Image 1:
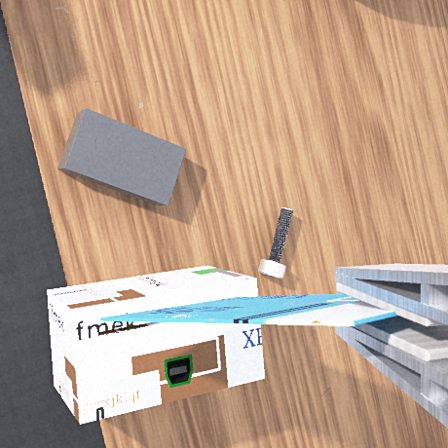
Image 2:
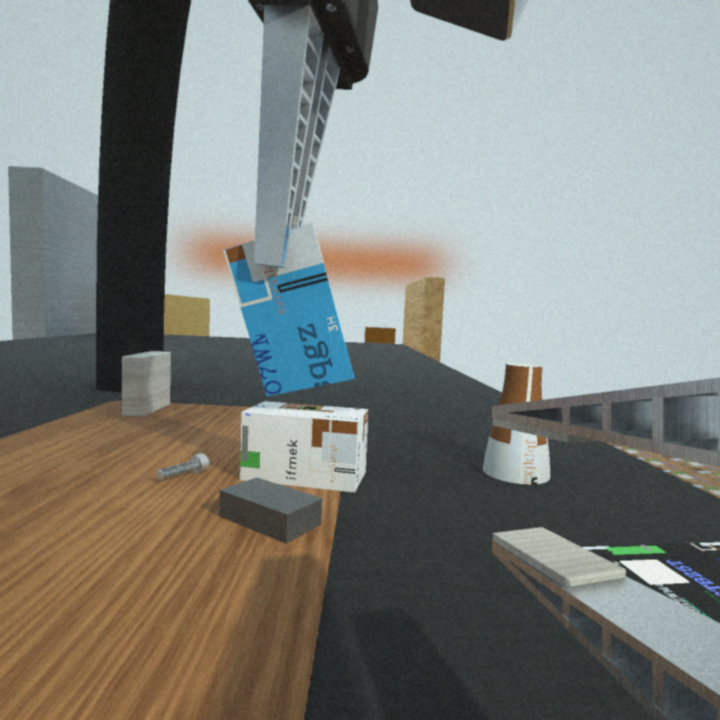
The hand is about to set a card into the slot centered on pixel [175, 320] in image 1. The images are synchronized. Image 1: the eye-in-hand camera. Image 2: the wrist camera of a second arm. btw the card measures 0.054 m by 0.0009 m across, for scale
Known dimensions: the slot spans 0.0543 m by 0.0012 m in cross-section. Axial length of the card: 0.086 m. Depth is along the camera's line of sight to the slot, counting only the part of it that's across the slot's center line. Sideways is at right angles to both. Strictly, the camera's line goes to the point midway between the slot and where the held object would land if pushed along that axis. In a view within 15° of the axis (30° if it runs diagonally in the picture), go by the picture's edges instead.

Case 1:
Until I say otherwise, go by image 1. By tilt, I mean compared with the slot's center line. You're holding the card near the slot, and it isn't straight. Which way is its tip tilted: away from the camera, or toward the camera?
toward

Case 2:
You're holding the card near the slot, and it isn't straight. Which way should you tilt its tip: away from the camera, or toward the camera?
away

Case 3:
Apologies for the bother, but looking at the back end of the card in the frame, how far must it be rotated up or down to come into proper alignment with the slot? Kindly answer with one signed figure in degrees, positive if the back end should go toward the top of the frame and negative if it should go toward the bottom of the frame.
-15°

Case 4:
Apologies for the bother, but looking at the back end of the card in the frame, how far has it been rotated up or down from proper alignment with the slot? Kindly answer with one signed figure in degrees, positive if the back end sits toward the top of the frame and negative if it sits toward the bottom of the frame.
+15°

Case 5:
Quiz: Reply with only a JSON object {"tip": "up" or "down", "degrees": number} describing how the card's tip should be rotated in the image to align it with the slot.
{"tip": "up", "degrees": 15}

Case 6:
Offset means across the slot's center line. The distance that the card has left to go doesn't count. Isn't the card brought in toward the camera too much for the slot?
Yes

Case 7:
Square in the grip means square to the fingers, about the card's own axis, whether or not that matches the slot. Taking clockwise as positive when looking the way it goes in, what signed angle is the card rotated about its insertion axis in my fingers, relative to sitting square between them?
2°

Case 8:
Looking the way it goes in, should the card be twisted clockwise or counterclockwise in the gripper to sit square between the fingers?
It should be twisted counterclockwise in the gripper.

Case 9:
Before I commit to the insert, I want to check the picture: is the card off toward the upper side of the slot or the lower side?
It's off toward the upper side in the picture.

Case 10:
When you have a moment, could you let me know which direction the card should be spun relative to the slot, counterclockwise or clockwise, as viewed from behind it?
Counterclockwise

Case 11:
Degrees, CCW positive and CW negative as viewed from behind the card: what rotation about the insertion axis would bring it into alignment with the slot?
4°
